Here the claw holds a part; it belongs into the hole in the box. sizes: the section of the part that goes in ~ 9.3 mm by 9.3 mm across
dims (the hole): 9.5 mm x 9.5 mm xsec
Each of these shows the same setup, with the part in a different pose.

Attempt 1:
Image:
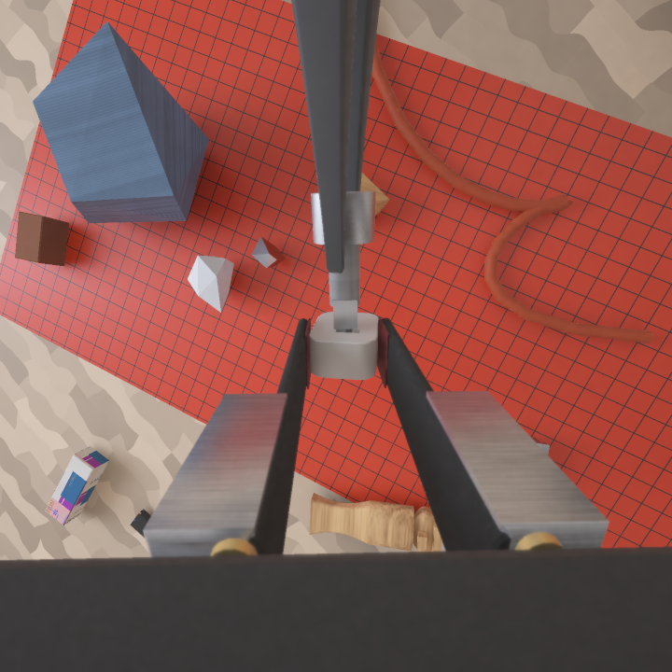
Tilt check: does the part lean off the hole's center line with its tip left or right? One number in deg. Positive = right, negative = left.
0
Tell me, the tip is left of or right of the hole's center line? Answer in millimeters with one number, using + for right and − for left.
-1
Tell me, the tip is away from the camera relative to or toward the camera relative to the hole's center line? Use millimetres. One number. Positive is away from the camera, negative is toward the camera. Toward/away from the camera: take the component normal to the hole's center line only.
0
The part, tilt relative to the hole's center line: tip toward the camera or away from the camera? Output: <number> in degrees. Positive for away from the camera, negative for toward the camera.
0
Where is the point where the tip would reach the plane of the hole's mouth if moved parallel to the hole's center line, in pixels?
(345, 327)
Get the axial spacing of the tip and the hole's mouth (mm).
1 mm

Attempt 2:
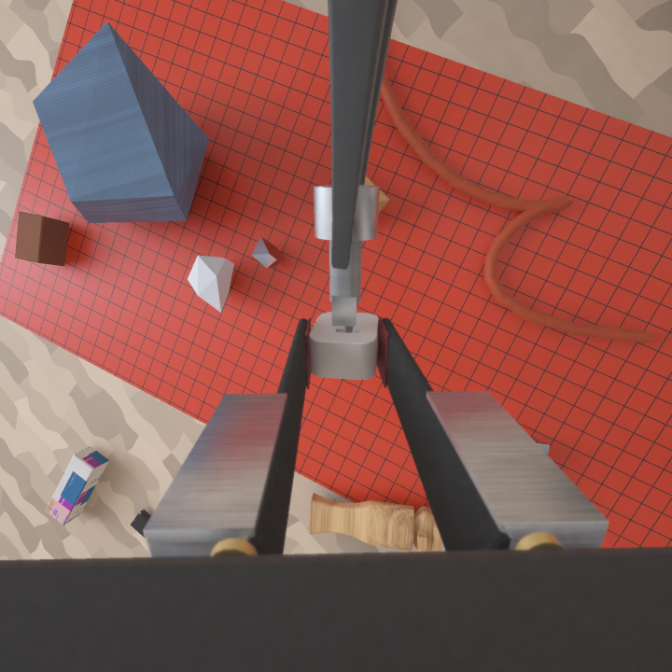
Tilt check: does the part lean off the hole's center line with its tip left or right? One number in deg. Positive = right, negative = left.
-1
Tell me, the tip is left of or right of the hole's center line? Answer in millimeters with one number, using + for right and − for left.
-1
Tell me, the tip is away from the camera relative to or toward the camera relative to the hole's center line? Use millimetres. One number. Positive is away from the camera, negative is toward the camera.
-1
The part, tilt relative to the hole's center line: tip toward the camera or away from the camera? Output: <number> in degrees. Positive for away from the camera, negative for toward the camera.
2
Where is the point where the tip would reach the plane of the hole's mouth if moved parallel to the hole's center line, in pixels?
(345, 328)
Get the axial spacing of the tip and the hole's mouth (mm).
3 mm
